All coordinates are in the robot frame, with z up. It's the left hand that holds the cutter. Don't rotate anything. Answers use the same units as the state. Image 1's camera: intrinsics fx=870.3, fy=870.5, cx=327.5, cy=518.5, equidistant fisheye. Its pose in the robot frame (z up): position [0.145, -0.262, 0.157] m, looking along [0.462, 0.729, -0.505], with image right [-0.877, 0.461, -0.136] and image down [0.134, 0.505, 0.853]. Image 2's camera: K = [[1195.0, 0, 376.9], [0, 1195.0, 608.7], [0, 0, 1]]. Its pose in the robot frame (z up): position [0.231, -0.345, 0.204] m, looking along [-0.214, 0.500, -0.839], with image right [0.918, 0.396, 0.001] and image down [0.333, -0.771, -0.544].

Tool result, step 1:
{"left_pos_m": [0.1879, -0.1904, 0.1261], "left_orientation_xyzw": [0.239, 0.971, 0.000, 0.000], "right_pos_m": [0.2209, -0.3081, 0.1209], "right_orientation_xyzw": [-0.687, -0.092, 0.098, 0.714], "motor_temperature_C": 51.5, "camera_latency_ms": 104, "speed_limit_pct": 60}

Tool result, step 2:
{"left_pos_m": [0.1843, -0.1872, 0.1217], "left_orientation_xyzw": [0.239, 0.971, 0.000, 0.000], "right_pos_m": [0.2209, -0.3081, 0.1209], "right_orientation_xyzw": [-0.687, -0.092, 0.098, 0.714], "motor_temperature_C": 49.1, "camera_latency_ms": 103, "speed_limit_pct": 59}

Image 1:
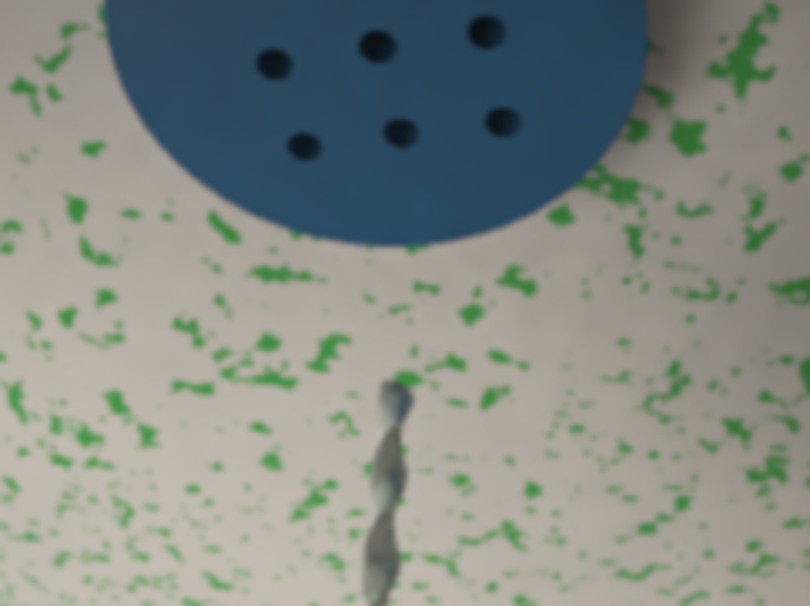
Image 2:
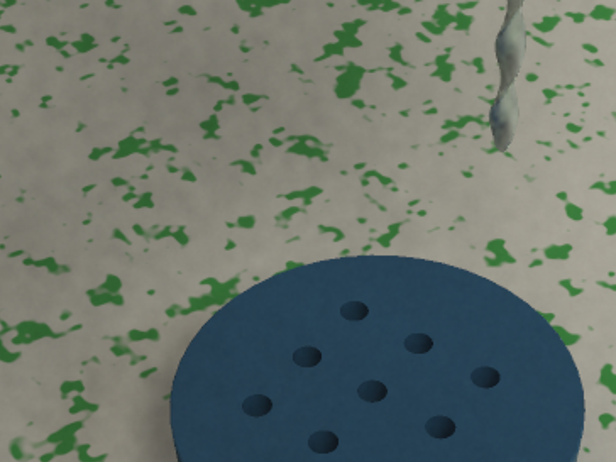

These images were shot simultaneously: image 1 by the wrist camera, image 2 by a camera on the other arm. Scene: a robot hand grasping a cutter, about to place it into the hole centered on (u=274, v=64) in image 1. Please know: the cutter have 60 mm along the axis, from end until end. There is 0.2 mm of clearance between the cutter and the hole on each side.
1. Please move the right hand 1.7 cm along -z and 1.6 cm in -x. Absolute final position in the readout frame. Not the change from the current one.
[0.2049, -0.3081, 0.1039]

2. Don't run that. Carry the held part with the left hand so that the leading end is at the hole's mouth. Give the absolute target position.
[0.1889, -0.2206, 0.0925]
